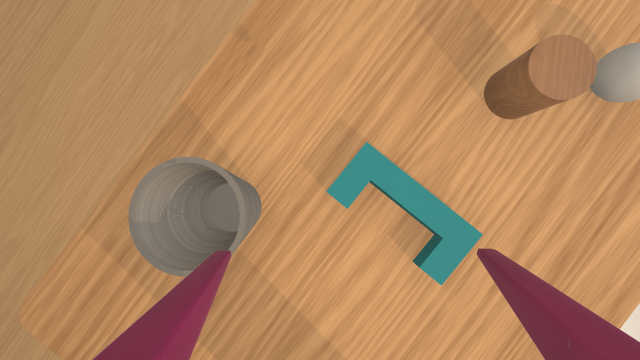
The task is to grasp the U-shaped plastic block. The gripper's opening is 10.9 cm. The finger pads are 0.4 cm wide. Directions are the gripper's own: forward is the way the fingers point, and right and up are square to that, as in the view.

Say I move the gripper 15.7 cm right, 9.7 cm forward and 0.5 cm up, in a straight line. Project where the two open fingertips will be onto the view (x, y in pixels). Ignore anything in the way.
[476, 163] and [625, 161]

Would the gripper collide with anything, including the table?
No

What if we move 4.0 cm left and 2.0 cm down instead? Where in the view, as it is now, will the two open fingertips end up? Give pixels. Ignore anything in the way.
[155, 287] and [381, 286]

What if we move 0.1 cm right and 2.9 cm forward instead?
[249, 218] and [450, 216]
